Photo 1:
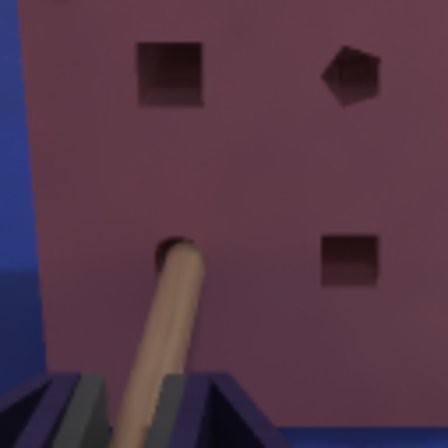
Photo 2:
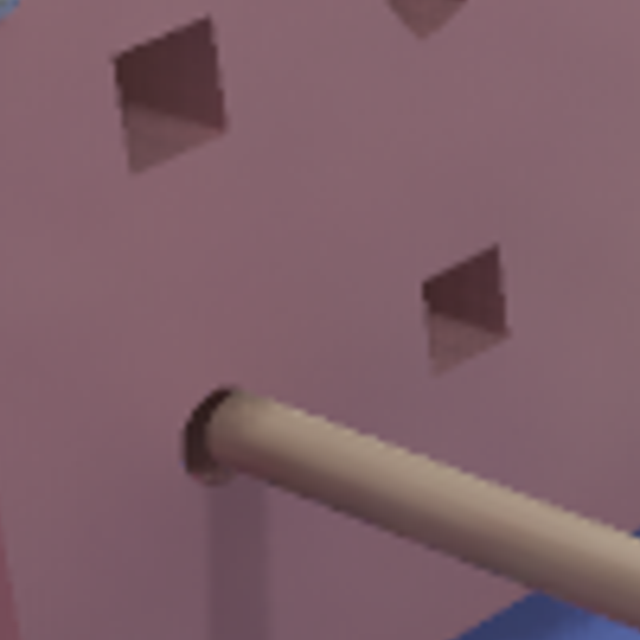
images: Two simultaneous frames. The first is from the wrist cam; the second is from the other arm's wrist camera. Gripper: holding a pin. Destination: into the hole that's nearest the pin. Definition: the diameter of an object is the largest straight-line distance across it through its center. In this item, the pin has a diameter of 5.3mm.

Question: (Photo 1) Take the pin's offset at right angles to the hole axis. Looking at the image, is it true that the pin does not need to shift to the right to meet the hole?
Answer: Yes
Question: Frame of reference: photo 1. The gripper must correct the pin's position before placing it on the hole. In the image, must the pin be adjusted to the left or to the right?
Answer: To the left
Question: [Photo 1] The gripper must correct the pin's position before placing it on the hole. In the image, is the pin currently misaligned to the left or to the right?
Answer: To the right
